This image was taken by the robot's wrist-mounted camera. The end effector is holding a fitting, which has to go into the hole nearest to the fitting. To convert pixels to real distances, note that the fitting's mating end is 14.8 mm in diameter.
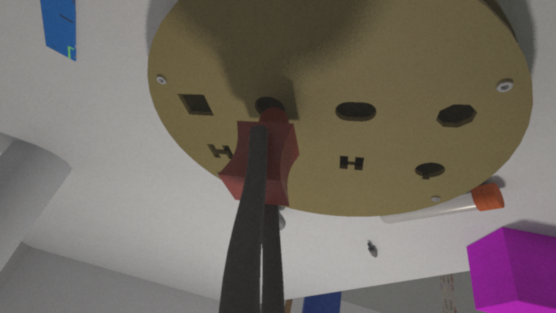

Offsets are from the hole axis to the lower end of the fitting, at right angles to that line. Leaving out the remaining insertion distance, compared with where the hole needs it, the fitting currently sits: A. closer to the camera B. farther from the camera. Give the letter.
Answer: B
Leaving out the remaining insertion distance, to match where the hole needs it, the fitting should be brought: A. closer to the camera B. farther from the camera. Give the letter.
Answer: A
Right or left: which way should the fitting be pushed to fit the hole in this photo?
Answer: It should be pushed to the left.
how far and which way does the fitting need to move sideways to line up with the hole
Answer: 3.9 mm left
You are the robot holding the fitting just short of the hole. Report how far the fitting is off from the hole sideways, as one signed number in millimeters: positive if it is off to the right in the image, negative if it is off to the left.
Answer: +3.9 mm
